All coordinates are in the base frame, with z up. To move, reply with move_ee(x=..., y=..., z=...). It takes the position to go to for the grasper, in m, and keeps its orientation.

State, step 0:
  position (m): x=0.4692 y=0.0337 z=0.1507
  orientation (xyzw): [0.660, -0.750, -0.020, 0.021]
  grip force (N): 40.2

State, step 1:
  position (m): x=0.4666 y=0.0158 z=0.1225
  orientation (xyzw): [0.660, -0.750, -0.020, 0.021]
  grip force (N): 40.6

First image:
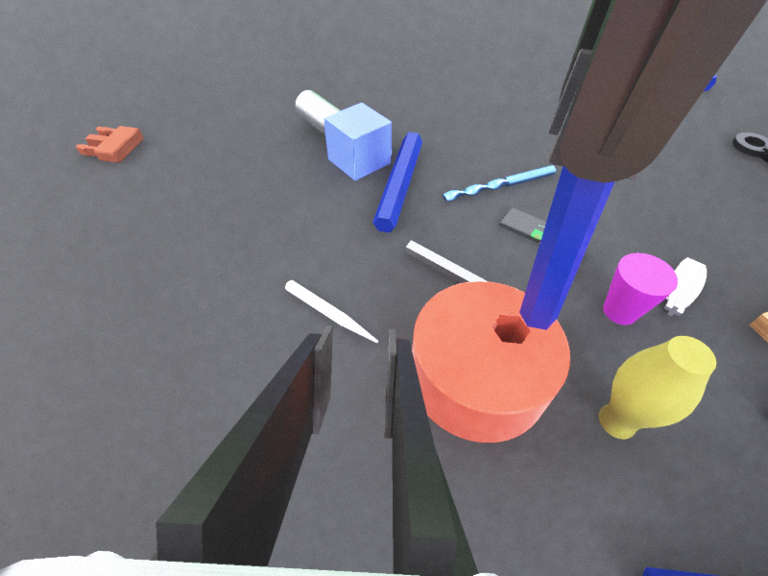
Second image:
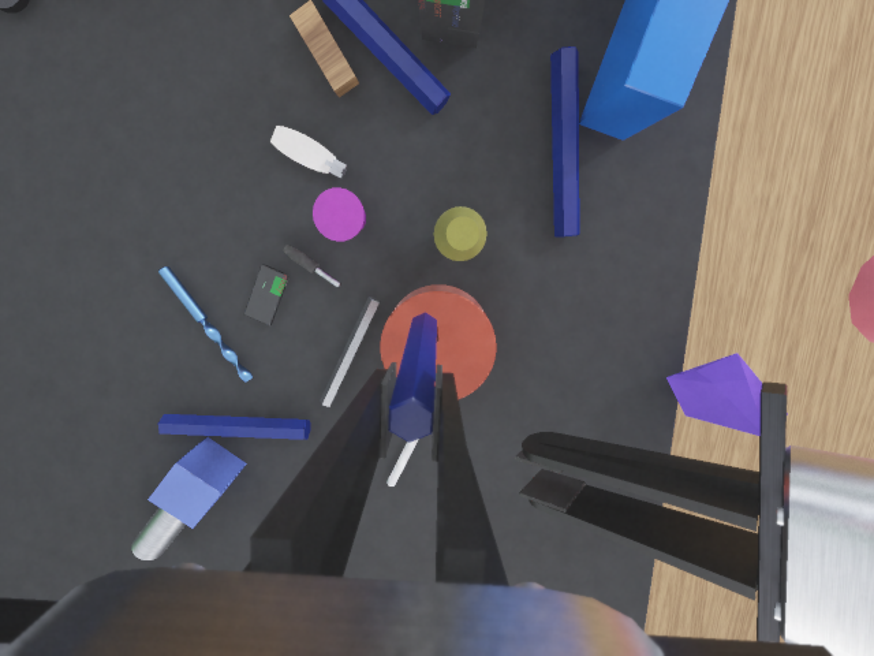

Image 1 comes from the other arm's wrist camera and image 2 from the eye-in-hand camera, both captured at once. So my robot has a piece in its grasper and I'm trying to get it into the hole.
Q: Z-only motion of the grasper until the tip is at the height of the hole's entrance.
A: move_ee(x=0.4666, y=0.0158, z=0.1108)
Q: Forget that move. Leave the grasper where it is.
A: move_ee(x=0.4666, y=0.0158, z=0.1225)
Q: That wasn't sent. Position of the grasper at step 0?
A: x=0.4692 y=0.0337 z=0.1507
